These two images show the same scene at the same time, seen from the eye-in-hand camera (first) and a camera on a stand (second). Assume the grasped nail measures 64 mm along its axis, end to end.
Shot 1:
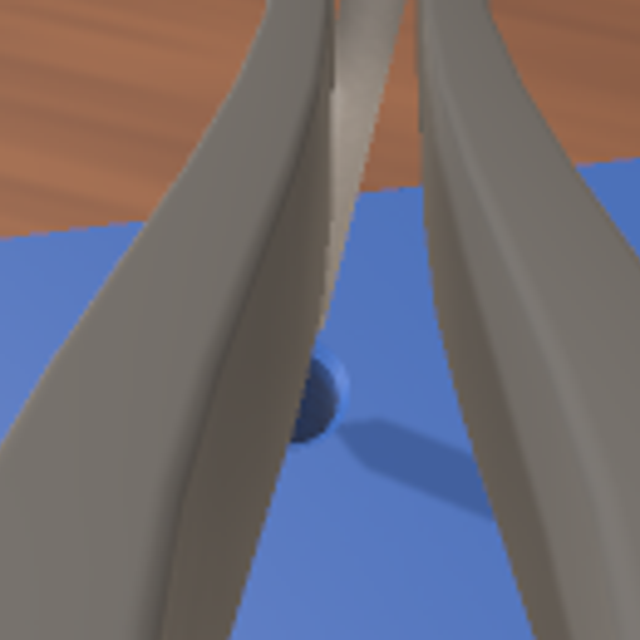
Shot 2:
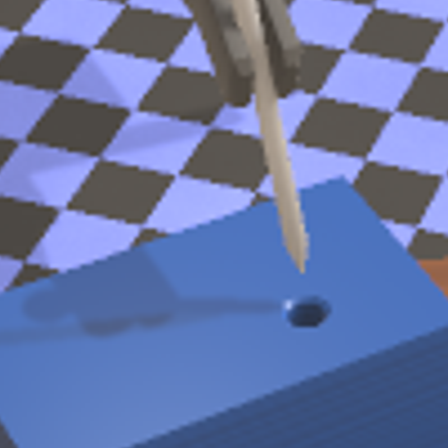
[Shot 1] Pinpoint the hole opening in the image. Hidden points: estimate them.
(293, 391)
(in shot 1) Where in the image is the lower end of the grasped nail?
(291, 351)
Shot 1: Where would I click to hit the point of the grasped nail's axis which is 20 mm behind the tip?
(326, 198)
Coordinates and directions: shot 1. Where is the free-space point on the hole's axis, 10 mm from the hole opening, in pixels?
(290, 313)
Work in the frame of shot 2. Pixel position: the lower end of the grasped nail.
(302, 271)
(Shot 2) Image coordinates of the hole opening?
(306, 311)
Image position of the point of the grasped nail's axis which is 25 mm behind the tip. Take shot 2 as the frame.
(276, 151)
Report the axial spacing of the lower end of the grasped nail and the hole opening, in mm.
7.6
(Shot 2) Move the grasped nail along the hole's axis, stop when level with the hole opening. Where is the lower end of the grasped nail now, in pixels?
(303, 306)
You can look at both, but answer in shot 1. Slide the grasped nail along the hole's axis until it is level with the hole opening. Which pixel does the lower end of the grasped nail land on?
(292, 410)
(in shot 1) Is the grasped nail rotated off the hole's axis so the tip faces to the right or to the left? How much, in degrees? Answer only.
7° left
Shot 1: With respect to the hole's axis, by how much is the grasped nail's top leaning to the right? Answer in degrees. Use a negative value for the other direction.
7
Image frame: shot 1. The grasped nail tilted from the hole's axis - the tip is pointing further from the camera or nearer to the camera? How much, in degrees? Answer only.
4° further
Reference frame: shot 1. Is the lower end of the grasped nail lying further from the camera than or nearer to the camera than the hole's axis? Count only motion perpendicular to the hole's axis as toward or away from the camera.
Nearer
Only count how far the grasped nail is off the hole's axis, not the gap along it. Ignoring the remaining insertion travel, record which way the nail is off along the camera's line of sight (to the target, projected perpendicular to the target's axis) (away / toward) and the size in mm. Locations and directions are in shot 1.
Toward, 1.4 mm
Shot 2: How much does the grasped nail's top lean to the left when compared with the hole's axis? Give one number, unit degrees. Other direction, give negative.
8
